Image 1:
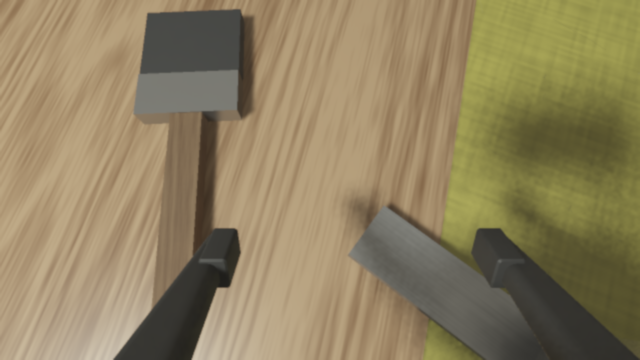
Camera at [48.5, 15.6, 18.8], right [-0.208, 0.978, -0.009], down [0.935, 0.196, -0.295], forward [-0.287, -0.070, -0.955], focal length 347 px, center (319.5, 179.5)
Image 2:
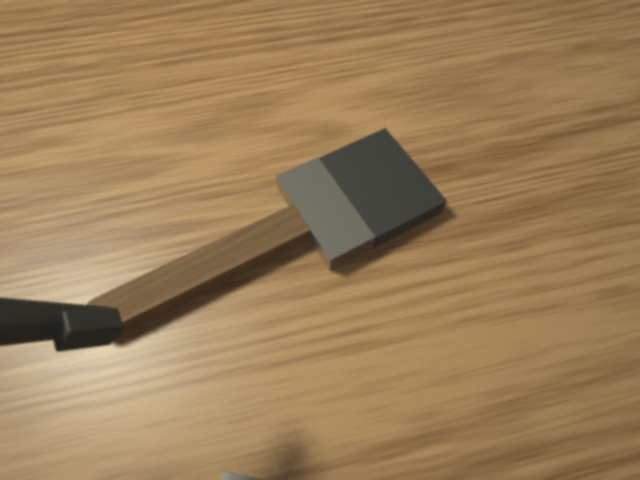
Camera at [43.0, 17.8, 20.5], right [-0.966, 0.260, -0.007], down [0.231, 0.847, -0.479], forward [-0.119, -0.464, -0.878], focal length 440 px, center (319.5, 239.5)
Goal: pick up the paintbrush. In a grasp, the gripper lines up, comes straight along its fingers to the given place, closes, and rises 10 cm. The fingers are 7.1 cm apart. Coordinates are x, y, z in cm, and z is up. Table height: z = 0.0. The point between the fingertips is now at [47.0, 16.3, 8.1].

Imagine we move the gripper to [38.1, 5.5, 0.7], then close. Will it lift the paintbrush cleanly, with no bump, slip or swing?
Yes.

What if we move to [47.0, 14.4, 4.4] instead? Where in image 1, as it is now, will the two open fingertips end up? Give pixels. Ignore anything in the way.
[215, 242] and [387, 242]

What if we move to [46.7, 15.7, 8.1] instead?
[223, 228] and [454, 228]
